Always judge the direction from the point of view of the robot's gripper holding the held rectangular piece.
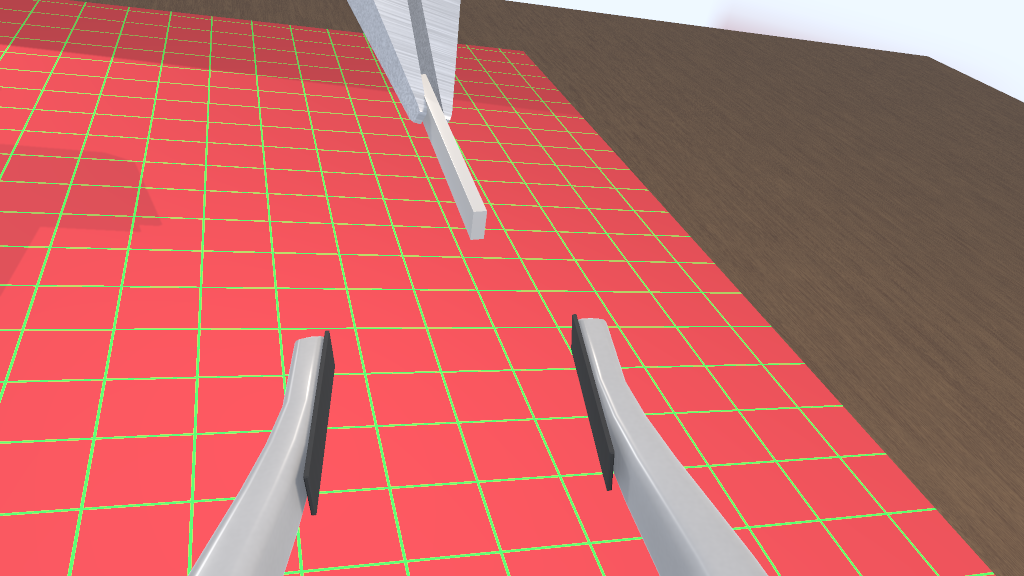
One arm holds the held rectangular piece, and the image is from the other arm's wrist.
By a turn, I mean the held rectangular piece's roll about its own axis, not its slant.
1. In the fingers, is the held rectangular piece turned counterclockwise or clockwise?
clockwise
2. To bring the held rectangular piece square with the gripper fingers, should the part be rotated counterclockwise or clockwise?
counterclockwise
